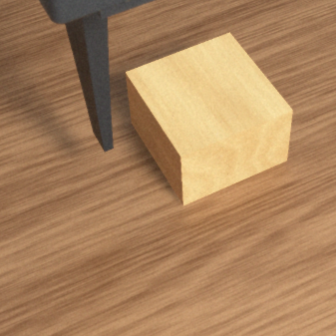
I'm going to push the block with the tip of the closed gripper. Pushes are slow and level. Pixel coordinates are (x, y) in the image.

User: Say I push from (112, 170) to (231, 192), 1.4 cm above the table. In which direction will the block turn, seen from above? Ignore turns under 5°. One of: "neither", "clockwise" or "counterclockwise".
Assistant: counterclockwise
